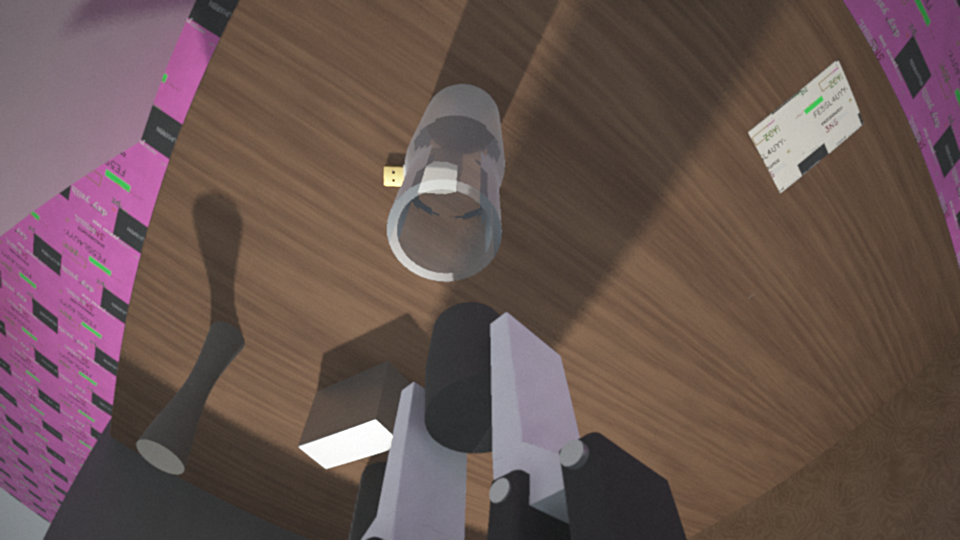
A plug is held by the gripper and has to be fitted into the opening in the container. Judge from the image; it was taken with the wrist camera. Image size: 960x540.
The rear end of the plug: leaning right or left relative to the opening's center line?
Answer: right
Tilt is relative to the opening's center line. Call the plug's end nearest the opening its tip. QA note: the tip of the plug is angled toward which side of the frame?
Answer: Left
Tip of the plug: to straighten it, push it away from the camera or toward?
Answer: Toward
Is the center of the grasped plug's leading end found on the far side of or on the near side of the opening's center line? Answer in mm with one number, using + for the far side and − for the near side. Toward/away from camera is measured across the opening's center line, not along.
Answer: 27.5
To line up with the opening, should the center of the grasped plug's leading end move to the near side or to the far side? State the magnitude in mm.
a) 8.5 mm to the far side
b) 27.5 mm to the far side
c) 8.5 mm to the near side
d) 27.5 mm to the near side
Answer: d
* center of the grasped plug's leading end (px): [468, 331]
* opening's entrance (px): [443, 233]
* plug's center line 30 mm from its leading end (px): [480, 399]
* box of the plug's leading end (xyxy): [432, 302, 503, 359]
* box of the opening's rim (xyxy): [396, 189, 491, 273]
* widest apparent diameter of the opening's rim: 95 px
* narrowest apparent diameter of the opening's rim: 83 px
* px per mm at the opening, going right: 3.3
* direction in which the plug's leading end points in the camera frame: [-0.12, -0.49, 0.86]
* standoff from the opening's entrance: 12.1 mm
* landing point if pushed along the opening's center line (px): [469, 308]
